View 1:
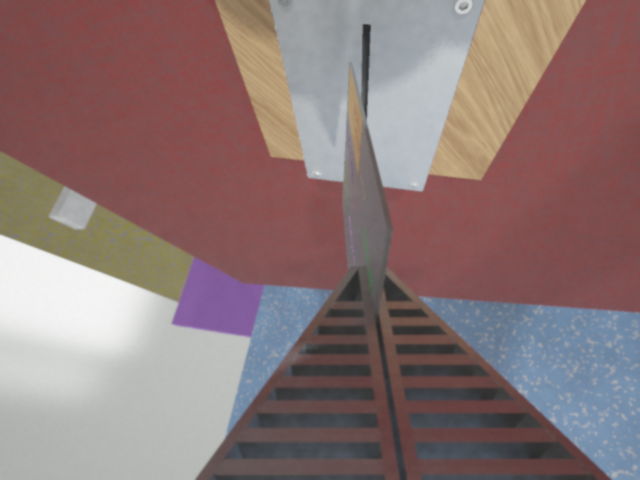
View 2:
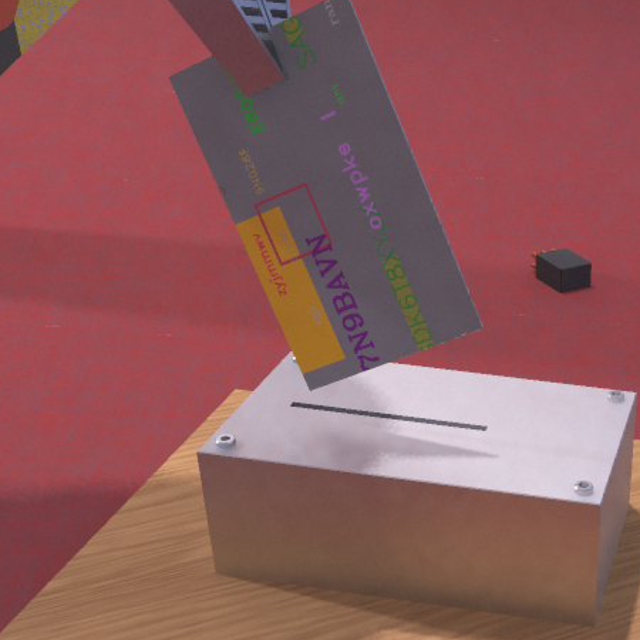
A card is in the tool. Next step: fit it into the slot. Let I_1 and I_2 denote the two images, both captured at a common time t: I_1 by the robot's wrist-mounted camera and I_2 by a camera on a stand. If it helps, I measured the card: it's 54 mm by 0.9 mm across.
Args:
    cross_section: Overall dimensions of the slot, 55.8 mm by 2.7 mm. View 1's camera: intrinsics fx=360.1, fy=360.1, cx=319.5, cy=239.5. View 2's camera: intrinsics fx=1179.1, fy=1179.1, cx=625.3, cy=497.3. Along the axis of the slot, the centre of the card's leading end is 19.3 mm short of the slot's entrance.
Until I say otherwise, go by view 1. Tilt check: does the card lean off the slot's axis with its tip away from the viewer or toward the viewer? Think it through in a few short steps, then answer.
If it were straight, the card would be seen about 52° from end-on
It's seen about 25° from end-on
Its rear end leans 52 - 25 = 27° toward the viewer, so its tip points away from the viewer
Answer: Away

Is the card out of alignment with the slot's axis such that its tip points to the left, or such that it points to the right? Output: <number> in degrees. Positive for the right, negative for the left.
-9

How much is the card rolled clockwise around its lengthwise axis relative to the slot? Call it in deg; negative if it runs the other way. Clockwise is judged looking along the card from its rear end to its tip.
+3

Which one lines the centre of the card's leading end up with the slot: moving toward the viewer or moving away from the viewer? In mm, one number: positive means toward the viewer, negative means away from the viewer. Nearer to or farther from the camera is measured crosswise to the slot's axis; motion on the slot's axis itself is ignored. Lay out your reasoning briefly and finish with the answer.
View 1: tip at x=346, y=140, slot at x=364, y=93
View 2: tip at x=394, y=360, slot at x=388, y=416
Let g be the gap along the axis, d the offset away from view 1's camera, and s the offset to the right in view 1
s ≈ -3.3 mm
In view 1 it looks 16.9 mm out along the axis: 0.71 g + 0.7 d + 0.01 s = 16.9
In view 2 it looks 14.6 mm out along the axis: 0.88 g - 0.22 d + 0.42 s = 14.6
Solving: g = 19.3 mm, d = 4.6 mm
Answer: +4.6
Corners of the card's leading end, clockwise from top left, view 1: x=348, y=66, x=351, y=66, x=344, y=197, x=342, y=197
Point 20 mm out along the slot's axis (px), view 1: x=356, y=135
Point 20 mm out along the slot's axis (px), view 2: x=384, y=350
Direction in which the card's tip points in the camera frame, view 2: [0.35, 0.90, 0.24]
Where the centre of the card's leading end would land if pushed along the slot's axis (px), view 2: x=398, y=424
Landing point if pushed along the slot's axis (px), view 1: x=354, y=100

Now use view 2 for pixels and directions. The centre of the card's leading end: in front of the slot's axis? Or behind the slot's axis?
In front

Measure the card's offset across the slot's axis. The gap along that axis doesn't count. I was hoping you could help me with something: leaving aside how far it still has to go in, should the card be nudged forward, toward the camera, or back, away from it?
back
